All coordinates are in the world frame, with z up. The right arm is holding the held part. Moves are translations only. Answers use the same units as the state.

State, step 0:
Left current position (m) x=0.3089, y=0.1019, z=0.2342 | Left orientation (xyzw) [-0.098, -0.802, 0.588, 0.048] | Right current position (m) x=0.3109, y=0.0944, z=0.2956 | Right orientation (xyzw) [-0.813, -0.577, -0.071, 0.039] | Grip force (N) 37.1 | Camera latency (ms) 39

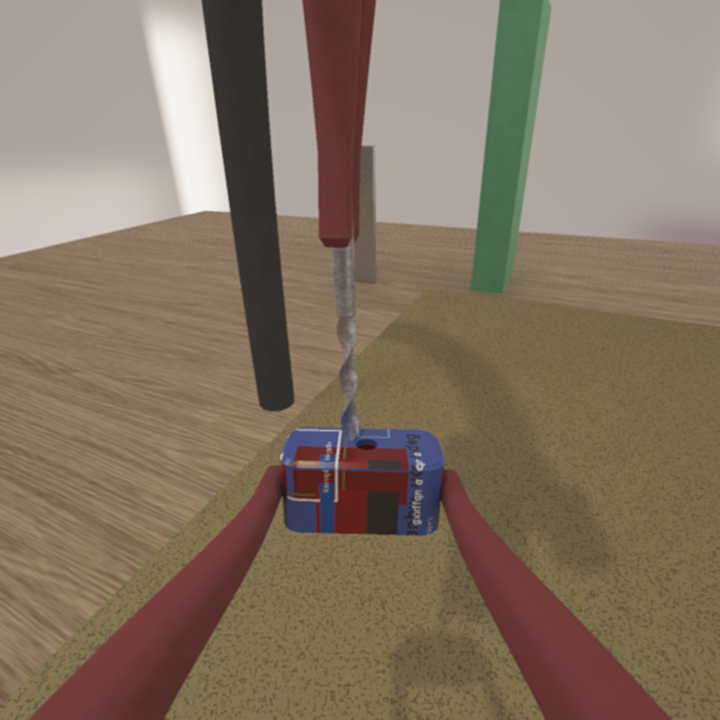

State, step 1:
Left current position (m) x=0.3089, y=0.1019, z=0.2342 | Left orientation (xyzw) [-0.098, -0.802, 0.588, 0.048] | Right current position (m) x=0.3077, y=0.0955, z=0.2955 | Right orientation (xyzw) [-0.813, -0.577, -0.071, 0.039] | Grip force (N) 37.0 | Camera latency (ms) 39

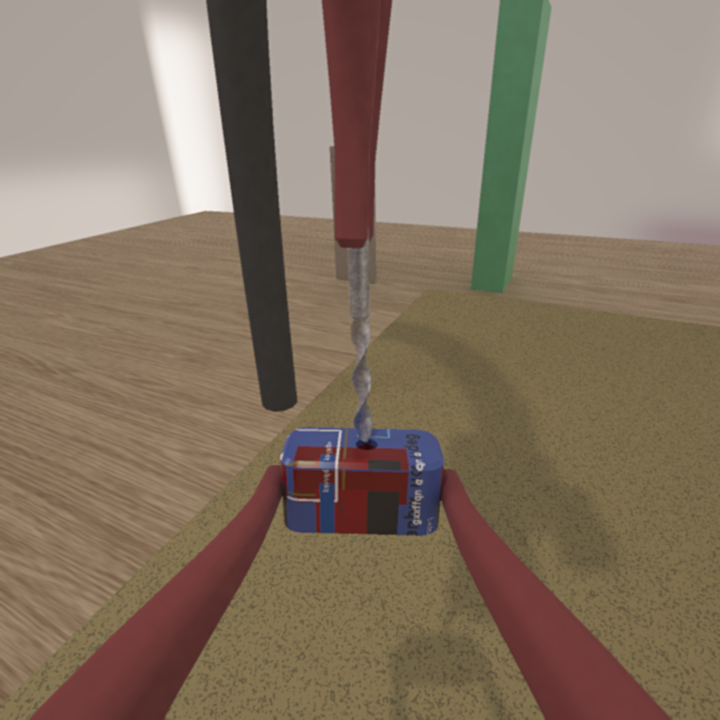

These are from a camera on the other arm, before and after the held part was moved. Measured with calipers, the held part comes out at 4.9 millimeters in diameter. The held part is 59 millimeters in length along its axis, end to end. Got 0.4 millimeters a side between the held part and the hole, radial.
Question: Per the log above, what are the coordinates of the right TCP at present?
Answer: x=0.3077, y=0.0955, z=0.2955

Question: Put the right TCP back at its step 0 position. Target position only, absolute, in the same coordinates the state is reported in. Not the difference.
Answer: x=0.3109, y=0.0944, z=0.2956
